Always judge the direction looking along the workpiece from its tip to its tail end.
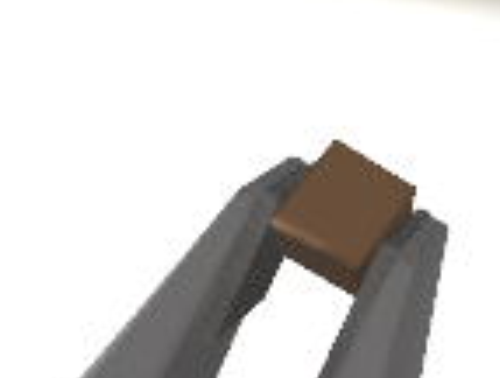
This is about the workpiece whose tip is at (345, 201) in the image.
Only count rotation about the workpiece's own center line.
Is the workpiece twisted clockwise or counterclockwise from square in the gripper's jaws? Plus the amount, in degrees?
Clockwise, 6 deg

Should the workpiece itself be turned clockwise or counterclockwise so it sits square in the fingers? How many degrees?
Counterclockwise, 6 deg
